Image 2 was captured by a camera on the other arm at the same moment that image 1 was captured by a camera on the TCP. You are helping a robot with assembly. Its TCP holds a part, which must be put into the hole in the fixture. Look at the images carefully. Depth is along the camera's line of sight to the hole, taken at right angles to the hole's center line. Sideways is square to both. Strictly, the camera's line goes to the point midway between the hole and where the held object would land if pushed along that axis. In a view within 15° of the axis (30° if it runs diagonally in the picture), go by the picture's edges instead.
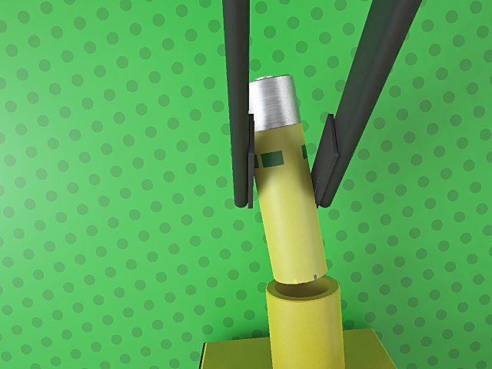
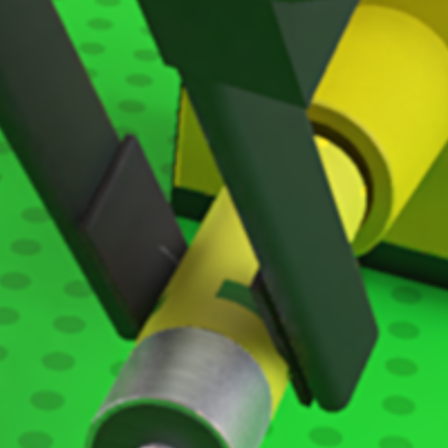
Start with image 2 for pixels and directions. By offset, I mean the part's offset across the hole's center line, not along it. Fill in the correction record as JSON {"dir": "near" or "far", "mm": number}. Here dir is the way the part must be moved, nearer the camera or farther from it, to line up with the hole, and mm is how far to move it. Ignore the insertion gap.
{"dir": "far", "mm": 1.2}
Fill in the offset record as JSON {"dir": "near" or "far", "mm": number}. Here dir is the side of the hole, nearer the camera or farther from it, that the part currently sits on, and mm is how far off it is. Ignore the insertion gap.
{"dir": "near", "mm": 1.2}
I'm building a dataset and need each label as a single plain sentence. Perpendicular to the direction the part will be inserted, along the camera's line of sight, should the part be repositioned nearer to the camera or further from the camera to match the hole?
It should be repositioned further from the camera.
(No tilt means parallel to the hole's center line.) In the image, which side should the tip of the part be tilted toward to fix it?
Right
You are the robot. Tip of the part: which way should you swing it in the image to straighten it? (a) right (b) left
a
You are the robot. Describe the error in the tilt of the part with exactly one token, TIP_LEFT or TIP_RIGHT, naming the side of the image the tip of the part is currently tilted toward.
TIP_LEFT
